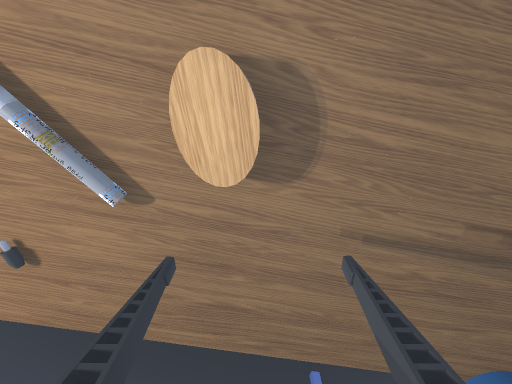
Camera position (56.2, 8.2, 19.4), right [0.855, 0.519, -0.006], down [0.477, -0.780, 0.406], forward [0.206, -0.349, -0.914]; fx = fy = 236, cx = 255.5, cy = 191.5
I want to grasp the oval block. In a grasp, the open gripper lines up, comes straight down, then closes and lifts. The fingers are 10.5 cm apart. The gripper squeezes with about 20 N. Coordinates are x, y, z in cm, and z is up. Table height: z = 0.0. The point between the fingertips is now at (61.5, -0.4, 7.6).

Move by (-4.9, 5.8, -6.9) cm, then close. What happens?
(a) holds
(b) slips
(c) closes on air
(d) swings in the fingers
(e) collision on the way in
a

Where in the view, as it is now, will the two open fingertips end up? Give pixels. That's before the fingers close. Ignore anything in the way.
(174, 124) and (311, 123)

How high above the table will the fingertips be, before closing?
0.8 cm
